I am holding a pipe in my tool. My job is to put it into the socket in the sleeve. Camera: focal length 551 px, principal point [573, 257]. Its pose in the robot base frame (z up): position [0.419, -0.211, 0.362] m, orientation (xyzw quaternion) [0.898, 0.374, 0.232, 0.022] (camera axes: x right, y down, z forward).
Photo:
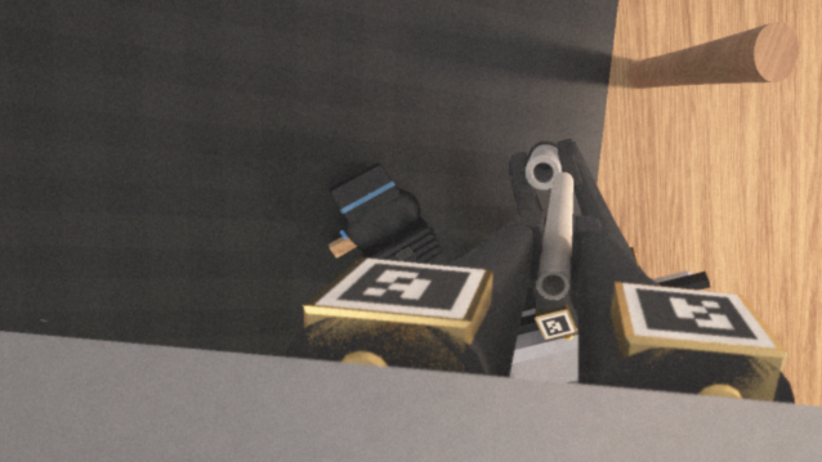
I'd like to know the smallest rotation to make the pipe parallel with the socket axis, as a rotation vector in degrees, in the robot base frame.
[-2, -1, -1]
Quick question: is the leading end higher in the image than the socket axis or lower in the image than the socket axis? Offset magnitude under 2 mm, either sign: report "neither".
lower
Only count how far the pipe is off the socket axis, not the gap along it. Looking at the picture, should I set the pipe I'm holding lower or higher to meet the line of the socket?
higher
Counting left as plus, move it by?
8.3 mm
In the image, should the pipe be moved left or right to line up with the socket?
Left
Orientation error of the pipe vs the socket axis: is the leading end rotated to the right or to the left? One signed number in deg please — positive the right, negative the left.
0
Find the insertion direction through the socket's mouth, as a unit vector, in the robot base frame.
[0.18, 0.38, -0.91]
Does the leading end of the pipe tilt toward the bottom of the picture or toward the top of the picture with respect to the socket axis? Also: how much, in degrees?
up, 2 degrees
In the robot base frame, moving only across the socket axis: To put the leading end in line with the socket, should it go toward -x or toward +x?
-x
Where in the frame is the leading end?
[563, 182]
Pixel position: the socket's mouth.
[542, 172]
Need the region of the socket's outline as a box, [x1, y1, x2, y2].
[532, 162, 553, 183]
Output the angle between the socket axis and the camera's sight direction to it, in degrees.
12 degrees
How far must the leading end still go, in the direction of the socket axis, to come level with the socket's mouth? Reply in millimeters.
Unclear from nearly end-on: roughly 0 to 8 mm. A look from the side would help.
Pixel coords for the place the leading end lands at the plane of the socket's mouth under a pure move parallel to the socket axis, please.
[563, 179]
